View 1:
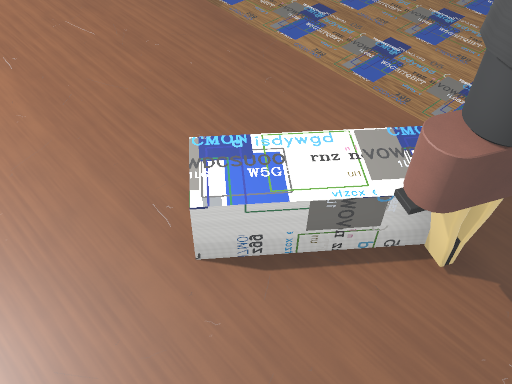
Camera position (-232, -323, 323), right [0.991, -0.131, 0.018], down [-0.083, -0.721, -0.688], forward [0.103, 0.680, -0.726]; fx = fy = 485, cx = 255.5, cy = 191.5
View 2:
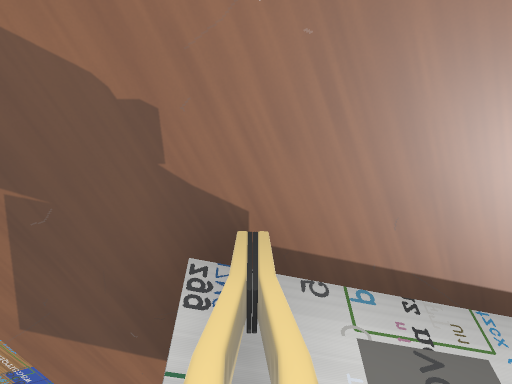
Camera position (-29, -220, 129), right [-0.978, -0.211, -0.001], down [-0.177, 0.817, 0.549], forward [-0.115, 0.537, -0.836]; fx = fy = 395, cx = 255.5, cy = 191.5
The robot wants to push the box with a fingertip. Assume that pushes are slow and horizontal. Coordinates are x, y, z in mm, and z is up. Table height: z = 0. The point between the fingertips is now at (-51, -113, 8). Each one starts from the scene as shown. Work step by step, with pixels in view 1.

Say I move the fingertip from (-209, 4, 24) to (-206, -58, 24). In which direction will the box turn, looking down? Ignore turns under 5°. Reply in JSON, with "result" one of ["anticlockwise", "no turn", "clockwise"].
Center of mass: (324, 190)
Path: (228, 156) to (238, 206)
Looking along the push, its line passes 72 mm right of the center of mass.
Pushing on the right turns it counterclockwise.
Answer: {"result": "anticlockwise"}

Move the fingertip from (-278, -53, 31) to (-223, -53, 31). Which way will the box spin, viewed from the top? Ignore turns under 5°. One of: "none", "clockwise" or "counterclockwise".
Center of mass: (324, 190)
Path: (148, 204) to (216, 198)
Looking along the push, its line passes 1 mm left of the center of mass.
That leaves almost no lever to turn it.
Answer: none
